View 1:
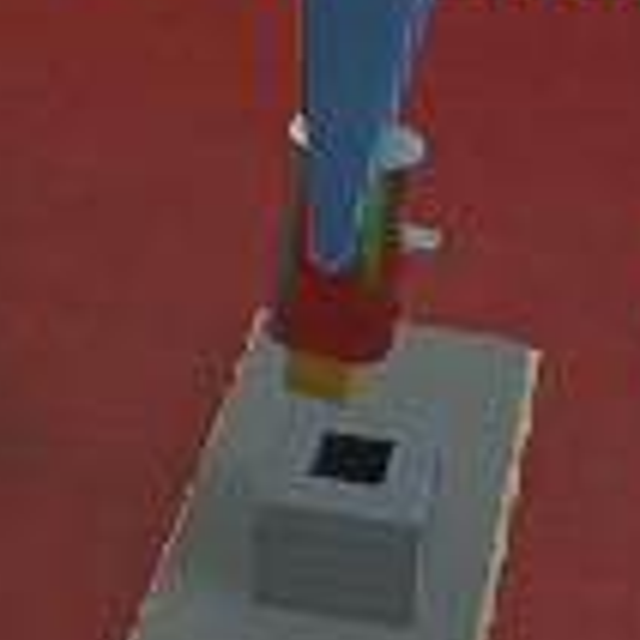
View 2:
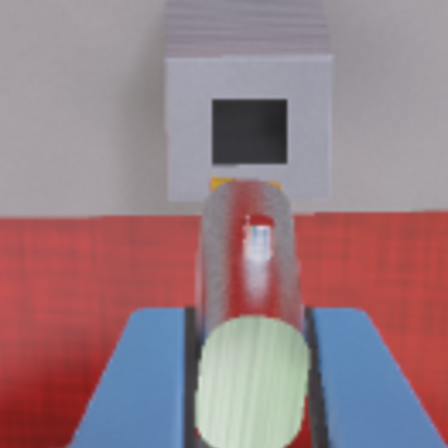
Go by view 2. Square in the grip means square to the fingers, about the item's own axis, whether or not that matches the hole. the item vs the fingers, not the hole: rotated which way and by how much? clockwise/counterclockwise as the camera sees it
clockwise, 5°
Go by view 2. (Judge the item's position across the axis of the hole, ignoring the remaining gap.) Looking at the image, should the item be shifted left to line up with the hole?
No
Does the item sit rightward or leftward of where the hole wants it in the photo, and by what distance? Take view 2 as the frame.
Leftward, 1.4 mm
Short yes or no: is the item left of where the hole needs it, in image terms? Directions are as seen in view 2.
Yes
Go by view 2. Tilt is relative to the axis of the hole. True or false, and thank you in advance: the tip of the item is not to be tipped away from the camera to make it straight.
True
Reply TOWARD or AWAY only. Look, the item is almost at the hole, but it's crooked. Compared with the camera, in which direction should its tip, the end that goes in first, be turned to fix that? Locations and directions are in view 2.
TOWARD
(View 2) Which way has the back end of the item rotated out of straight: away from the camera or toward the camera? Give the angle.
Toward the camera, 4°
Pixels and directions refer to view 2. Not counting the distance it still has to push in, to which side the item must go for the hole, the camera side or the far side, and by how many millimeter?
To the camera side, 4.1 mm.
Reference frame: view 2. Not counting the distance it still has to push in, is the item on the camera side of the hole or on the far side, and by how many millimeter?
On the far side, 4.1 mm.
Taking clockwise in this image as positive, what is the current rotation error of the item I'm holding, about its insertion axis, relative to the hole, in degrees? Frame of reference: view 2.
+6°
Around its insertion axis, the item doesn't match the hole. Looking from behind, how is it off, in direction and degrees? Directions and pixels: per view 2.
Clockwise by 6°
